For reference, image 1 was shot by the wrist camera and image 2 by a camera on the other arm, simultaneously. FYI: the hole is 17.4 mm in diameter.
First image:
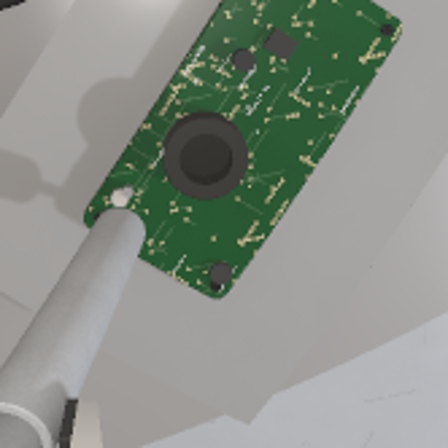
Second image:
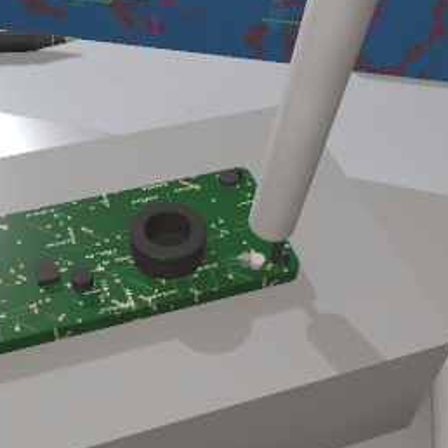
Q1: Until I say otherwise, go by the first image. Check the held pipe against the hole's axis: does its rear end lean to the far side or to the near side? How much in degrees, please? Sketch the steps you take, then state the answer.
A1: Tip at (119, 231)
50 mm back along its center line: (89, 289)
If it were straight, that would be at (112, 291)
The difference has a component of 1.6 px to the near side
At about 3.33 px/mm, that's 1.6 / 3.33 = 0.5 mm
Its rear end leans asin(0.5 / 50) = 1° that way, so its tip points to the far side
Answer: Near side, 1°
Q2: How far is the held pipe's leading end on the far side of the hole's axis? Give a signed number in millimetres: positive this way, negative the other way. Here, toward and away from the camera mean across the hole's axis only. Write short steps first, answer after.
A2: The first image: tip at (119, 231), hole at (206, 159)
The second image: tip at (271, 222), hole at (168, 228)
Let g be the gap along the axis, d the offset away from the first image's camera, and s the offset to the right in the first image
s ≈ -28.9 mm
In the first image it looks 16.5 mm out along the axis: 0.25 g + 0.94 d + 0.21 s = 16.5
In the second image it looks 1.7 mm out along the axis: 0.7 g + 0.56 d + 0.46 s = 1.7
Solving: g = 2.8 mm, d = 23.3 mm
Answer: 23.3
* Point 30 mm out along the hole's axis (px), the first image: (212, 184)
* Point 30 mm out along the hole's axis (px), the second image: (166, 163)
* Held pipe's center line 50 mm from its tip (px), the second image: (306, 114)
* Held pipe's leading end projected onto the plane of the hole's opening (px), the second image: (270, 228)
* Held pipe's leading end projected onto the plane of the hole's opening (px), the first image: (120, 228)
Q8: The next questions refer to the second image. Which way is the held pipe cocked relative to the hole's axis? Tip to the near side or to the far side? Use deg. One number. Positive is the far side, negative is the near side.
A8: 4
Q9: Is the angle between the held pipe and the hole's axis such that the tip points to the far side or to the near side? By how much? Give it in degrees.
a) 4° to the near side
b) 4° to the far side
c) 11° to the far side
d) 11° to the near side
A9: b
